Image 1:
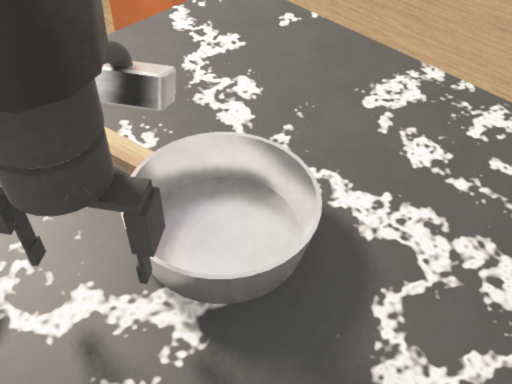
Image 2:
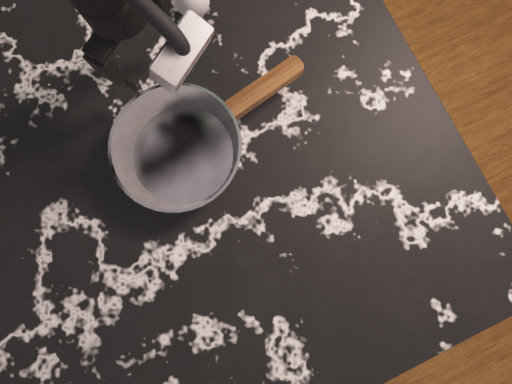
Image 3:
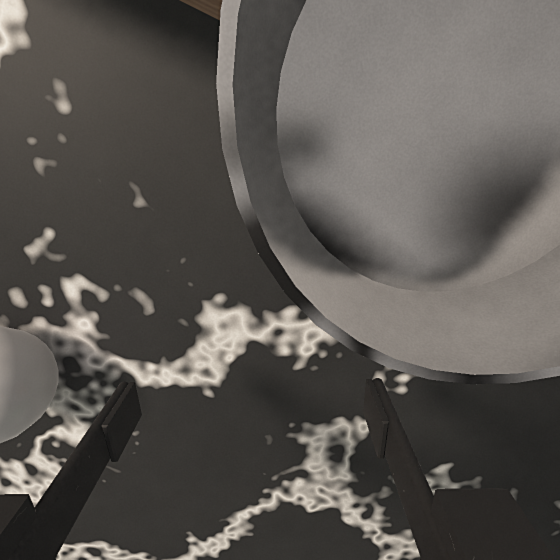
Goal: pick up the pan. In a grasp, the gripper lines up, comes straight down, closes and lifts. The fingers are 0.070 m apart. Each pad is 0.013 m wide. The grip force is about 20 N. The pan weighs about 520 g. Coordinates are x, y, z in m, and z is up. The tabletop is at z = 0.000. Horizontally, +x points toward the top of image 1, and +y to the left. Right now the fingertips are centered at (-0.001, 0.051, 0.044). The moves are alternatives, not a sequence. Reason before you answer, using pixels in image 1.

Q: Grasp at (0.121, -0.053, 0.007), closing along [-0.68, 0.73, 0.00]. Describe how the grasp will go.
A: Open fingertips: (218, 200) and (276, 162)
Their height above the table: 0.007 m
Way in: clear.
The fingers overlap it by 0.039 m from their tips.
Width at the pads: 0.017 m
Once gripped, the pads press on it about 25° from head-on.
Weight: about 520 g
Center of mass: (216, 217), 0.069 m horizontally from the middle of where it's gripped
That's more twist than the pads can resist.
Answer: It swings in the fingers, since they grip too far from its center of mass.

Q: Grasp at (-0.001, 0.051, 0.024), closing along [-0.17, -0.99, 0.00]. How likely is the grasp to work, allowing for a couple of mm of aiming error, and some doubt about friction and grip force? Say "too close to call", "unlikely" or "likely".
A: Open fingertips: (50, 276) and (146, 291)
Their height above the table: 0.024 m
Way in: clear.
Between the pads: nothing. They close 0.009 m to the side of it.
Answer: unlikely
